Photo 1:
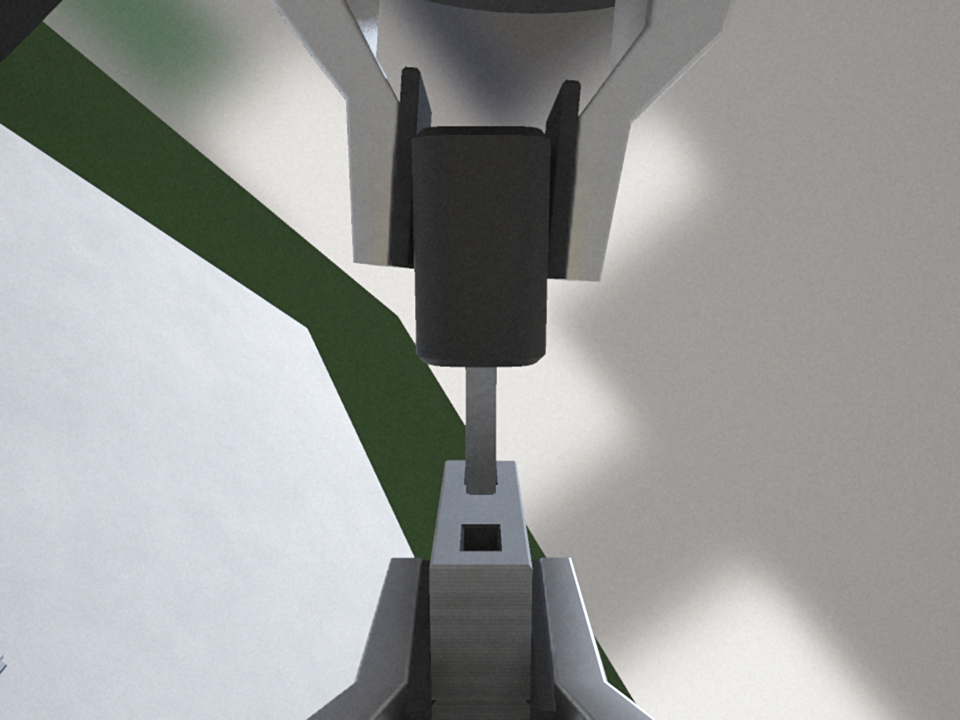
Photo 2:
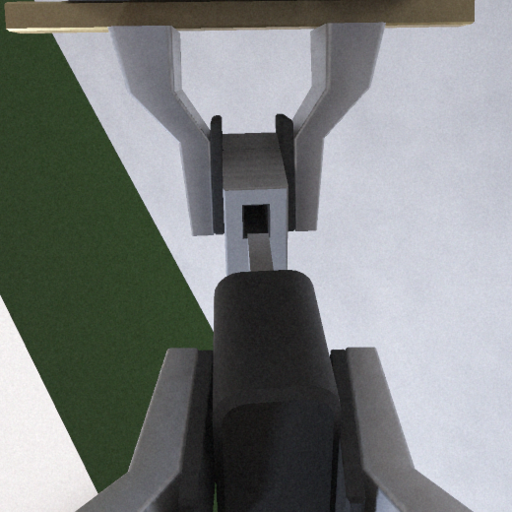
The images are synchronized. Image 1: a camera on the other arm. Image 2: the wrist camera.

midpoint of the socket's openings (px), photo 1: [480, 503]
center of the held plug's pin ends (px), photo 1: [481, 458]
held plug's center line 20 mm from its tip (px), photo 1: [481, 329]
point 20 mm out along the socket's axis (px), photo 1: [480, 375]
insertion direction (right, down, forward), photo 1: [0.00, 0.98, 0.20]
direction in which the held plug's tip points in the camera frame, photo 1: [0.00, 0.98, 0.20]
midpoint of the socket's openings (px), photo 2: [256, 267]
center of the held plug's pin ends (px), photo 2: [258, 293]
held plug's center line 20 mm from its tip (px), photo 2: [265, 363]
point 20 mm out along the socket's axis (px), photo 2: [262, 330]
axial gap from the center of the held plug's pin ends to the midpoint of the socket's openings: 6.5 mm
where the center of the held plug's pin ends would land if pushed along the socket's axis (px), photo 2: [256, 274]
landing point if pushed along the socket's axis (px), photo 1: [481, 498]
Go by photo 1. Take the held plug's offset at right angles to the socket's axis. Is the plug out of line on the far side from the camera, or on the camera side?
On the far side from the camera, 1.8 mm.
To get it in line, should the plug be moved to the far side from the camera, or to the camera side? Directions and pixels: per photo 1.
To the camera side, 1.8 mm.
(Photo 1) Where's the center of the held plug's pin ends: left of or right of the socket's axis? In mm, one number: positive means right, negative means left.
0.0
